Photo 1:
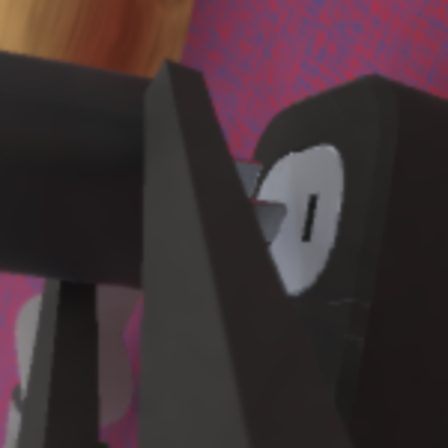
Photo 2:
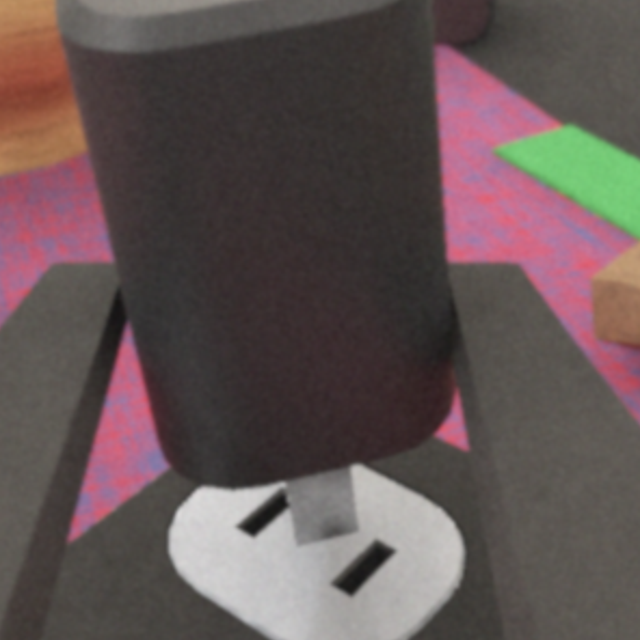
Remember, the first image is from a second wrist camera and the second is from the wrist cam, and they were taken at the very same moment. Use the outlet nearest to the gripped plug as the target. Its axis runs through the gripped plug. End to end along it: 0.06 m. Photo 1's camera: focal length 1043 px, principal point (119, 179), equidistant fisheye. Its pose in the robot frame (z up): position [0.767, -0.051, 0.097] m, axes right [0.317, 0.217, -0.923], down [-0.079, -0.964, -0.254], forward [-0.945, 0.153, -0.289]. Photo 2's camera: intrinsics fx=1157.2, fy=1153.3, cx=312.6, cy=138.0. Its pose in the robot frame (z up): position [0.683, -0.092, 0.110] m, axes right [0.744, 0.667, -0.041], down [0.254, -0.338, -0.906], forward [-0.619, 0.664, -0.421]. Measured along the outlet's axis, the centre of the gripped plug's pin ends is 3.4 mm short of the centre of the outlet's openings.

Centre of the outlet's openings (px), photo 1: (290, 221)
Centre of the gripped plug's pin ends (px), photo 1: (268, 201)
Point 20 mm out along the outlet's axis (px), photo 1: (176, 189)
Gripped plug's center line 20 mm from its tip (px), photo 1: (151, 183)
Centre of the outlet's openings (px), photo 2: (314, 538)
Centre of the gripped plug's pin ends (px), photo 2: (313, 489)
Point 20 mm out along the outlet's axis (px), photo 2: (306, 378)
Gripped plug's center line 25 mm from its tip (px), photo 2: (284, 299)
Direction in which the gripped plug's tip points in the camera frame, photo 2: [0.11, 0.86, 0.50]
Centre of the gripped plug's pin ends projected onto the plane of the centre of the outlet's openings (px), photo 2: (314, 514)
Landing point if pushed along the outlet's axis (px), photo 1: (286, 206)
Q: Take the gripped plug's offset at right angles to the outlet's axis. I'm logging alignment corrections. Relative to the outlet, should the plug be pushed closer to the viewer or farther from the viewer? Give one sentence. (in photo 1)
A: It should be pushed closer to the viewer.
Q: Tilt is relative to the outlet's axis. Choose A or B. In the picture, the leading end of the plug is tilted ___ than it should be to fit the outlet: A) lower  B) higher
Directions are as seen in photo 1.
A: B
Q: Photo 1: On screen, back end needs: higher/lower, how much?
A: Higher, 6°
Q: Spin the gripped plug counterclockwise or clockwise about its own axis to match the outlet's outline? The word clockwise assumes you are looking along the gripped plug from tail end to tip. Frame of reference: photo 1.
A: Counterclockwise
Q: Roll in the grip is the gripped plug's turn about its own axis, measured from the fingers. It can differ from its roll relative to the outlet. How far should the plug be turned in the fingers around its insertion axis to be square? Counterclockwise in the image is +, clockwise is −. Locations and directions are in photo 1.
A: -12°
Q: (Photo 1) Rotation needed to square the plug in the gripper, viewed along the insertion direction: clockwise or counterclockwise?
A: Clockwise
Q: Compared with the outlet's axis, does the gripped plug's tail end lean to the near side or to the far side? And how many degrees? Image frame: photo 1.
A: 2 deg to the near side
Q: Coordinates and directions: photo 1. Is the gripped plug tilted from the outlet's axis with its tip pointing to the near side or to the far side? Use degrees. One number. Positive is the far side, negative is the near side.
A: 2
